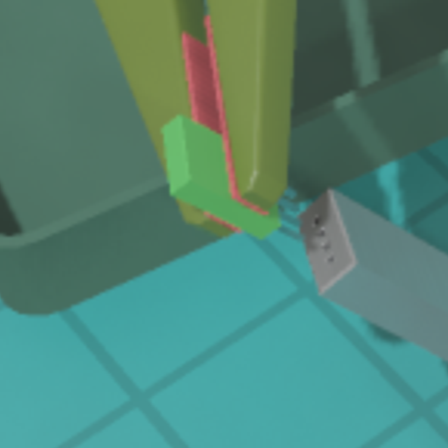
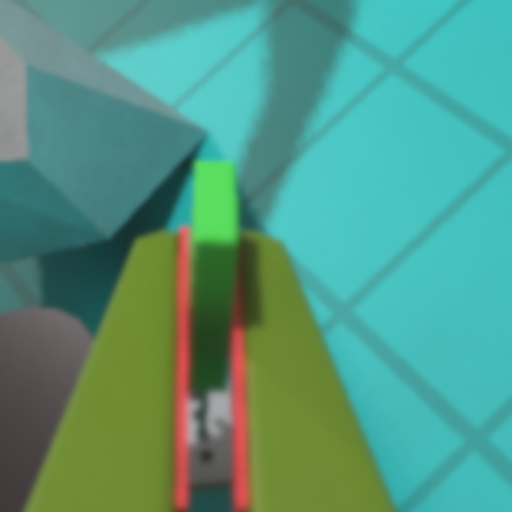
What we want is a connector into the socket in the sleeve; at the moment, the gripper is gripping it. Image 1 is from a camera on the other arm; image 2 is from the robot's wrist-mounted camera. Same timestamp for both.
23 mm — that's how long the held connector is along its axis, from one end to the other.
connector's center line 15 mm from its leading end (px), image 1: (218, 175)
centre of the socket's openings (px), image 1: (323, 239)
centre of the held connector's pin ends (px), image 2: (201, 398)
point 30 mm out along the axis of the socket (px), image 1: (165, 153)
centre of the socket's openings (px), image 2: (201, 425)
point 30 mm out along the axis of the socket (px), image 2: (211, 165)
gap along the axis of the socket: 4.9 mm
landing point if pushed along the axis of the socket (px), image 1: (322, 230)
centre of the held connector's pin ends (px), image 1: (298, 216)
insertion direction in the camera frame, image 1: [0.56, 0.40, 0.72]
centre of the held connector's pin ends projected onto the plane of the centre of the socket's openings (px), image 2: (200, 438)
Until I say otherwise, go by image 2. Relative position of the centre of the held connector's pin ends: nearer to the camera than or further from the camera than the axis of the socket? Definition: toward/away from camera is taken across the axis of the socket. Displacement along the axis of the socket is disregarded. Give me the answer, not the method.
nearer
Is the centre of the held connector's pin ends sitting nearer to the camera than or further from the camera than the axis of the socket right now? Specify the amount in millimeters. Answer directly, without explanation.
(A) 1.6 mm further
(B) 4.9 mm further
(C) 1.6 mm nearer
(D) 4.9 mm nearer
C
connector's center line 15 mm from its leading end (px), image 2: (211, 270)
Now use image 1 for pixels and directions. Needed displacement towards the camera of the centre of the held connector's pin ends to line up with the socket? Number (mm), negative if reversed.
1.2
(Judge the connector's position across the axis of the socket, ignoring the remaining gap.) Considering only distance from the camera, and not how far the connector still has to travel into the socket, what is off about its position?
It is too far from the camera
